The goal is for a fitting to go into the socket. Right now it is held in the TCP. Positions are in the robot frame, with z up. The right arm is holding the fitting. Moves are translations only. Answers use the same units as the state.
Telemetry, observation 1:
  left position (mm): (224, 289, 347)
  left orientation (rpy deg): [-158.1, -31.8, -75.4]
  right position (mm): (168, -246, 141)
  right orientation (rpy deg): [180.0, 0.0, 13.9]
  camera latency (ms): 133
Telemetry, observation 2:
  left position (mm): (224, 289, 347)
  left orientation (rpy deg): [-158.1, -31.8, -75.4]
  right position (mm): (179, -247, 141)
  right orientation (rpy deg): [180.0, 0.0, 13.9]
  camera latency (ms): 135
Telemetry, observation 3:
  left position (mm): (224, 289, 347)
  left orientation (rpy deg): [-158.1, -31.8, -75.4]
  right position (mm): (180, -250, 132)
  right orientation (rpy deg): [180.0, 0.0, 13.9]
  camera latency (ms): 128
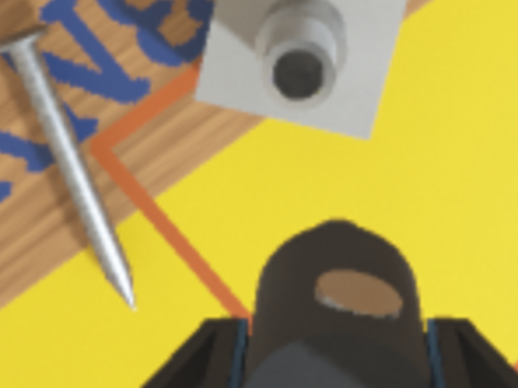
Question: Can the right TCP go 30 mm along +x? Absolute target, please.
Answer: (210, -250, 132)
